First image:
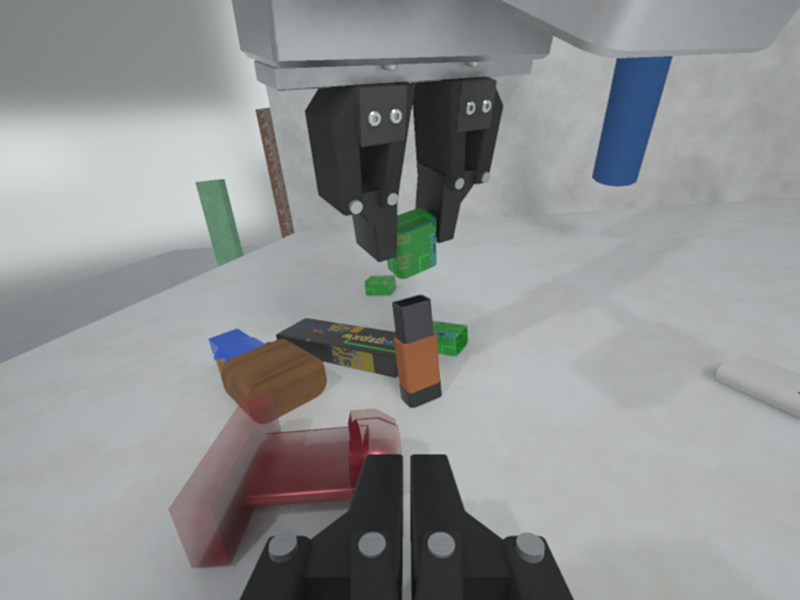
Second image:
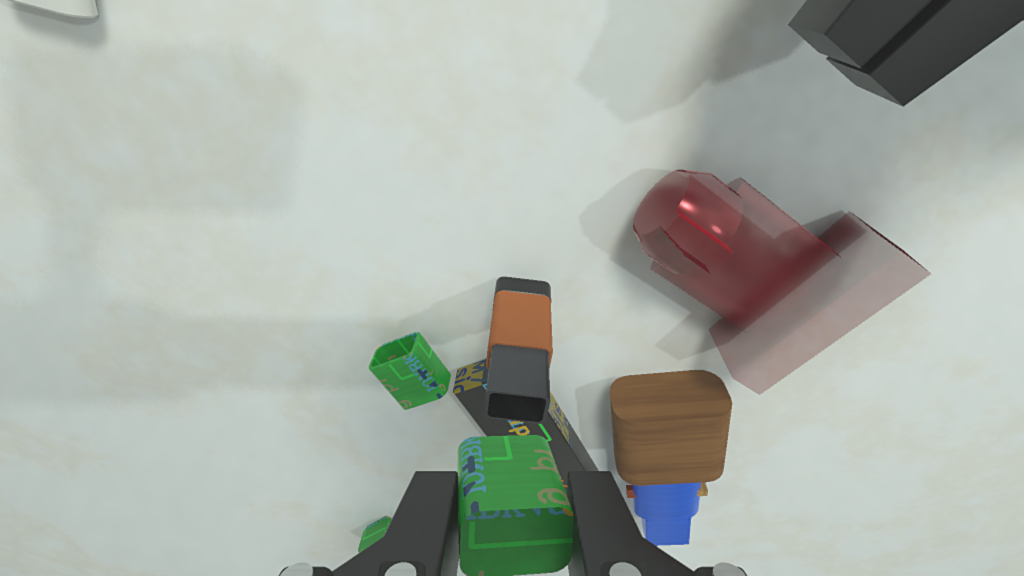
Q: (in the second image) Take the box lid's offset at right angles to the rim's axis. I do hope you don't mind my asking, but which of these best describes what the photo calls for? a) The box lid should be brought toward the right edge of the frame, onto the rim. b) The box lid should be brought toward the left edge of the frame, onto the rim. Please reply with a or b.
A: a

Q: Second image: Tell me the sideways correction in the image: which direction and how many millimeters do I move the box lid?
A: Right, 3 mm

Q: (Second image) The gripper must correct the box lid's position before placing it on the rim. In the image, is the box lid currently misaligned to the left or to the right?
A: To the left

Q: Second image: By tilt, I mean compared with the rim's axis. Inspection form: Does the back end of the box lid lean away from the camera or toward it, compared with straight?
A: The back end leans 19° toward the camera.

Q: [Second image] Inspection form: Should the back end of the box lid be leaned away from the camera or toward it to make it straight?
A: The back end should be leaned 19° away from the camera.

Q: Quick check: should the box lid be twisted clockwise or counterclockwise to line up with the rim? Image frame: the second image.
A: clockwise

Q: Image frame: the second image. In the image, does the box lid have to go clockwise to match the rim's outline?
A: Yes.

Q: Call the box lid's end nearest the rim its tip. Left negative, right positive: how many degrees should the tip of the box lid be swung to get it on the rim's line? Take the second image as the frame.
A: 10°

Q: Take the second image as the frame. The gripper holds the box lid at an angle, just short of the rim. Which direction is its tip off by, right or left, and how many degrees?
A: Left, 10 degrees

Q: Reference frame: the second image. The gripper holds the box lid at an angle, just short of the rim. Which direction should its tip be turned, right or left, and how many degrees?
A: Right, 10 degrees

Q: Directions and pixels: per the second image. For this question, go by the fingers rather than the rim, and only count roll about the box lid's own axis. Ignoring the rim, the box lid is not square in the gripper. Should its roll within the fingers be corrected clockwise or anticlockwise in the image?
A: Anticlockwise

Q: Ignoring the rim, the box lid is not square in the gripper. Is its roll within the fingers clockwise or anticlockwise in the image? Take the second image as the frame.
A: Clockwise
